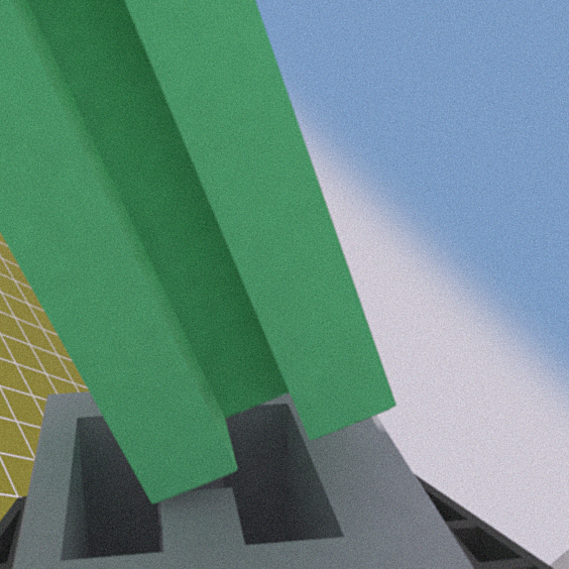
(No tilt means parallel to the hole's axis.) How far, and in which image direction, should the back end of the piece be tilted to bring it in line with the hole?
20° to the right

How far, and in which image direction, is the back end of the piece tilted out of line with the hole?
20° to the left

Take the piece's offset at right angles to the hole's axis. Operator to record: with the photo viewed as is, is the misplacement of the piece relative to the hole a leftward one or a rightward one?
Rightward

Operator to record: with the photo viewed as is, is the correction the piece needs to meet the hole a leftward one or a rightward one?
Leftward

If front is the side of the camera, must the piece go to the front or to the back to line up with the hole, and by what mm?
To the front, 10.6 mm.

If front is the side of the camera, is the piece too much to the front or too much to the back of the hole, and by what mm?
Too much to the back, 10.6 mm.

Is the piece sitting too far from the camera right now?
Yes

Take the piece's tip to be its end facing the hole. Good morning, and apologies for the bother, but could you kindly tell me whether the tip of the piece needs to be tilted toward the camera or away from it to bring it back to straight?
Toward
